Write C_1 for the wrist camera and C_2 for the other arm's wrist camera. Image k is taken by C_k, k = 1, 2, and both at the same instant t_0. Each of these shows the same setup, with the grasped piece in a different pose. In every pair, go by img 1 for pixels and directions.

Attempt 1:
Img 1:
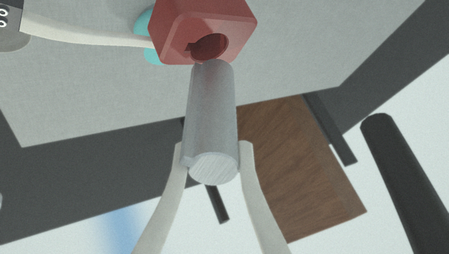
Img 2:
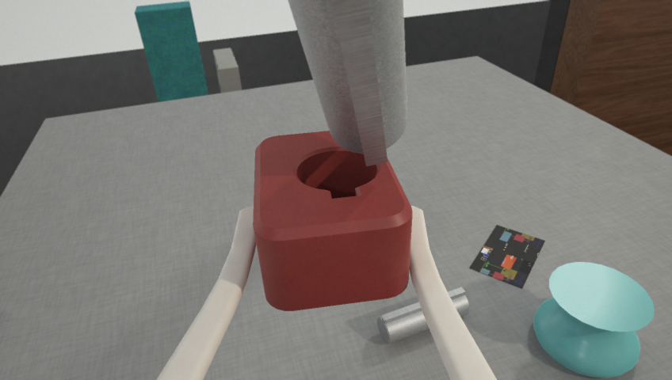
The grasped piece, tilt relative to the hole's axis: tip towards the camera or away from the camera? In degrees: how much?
29° away
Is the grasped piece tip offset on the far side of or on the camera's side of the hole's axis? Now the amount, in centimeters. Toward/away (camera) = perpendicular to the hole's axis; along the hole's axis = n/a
1.1 cm to the far side
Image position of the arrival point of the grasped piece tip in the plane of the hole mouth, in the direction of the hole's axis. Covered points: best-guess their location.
(209, 59)
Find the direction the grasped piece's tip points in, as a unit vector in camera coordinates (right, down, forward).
[-0.01, -0.67, 0.74]

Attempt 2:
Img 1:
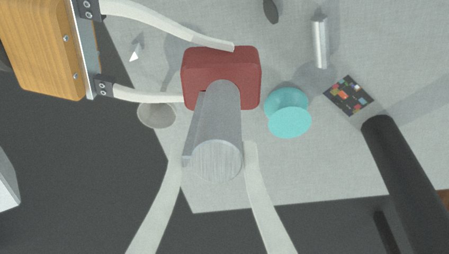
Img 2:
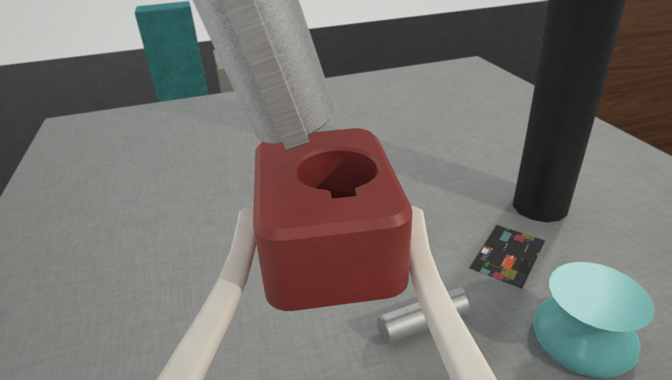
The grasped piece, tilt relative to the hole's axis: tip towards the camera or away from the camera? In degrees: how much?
15° away
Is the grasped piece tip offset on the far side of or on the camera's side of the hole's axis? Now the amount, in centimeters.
1.1 cm to the camera's side
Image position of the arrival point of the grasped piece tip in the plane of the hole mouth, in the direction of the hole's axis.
(222, 82)
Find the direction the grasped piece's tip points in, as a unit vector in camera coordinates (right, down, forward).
[0.03, -0.46, 0.89]

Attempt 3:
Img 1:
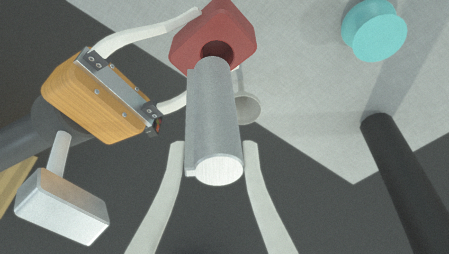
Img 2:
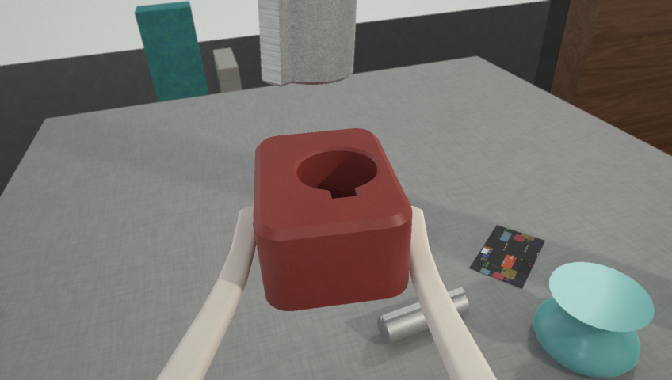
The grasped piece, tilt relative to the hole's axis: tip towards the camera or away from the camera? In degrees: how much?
2° towards
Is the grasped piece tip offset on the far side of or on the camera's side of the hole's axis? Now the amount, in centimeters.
0.6 cm to the camera's side
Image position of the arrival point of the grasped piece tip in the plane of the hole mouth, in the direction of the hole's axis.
(213, 49)
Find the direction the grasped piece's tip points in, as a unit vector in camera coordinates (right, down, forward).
[-0.07, -0.70, 0.71]

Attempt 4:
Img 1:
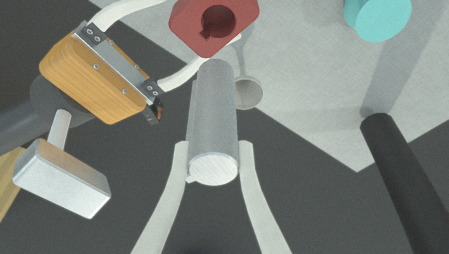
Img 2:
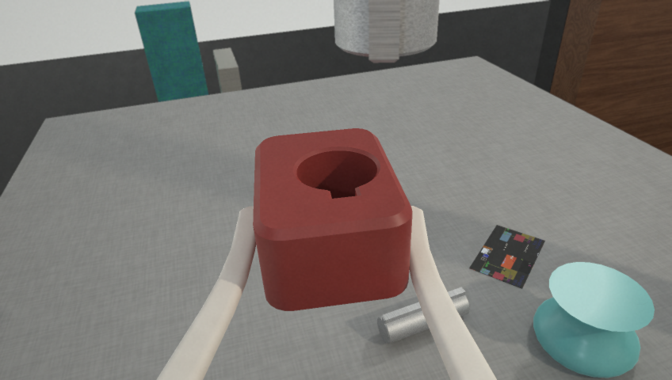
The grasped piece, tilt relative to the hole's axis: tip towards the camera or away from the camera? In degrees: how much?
0°
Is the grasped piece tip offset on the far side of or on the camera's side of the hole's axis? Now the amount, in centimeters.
1.8 cm to the far side
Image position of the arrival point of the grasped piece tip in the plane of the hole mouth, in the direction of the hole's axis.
(216, 44)
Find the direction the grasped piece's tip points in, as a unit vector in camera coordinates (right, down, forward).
[-0.01, -0.67, 0.74]

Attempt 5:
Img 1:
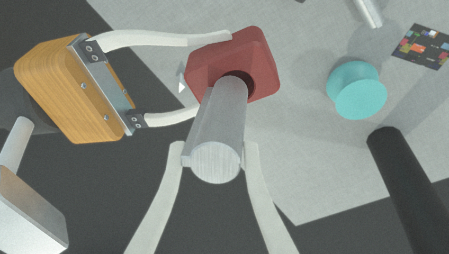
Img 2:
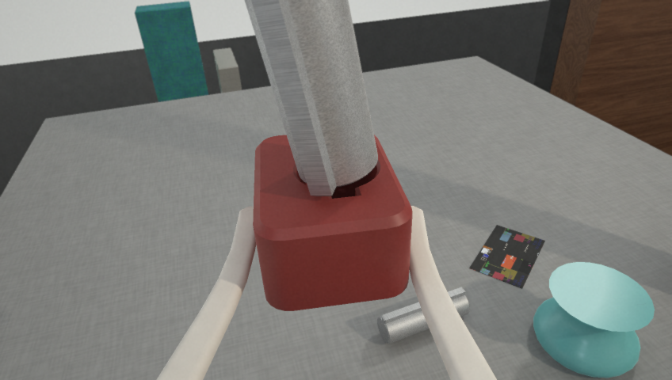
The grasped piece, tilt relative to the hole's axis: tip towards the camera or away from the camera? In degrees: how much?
9° away
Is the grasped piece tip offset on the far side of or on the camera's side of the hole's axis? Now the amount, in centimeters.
0.2 cm to the far side
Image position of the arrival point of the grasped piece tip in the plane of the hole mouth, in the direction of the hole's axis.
(230, 89)
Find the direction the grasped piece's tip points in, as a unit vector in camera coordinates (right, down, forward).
[0.11, -0.50, 0.86]
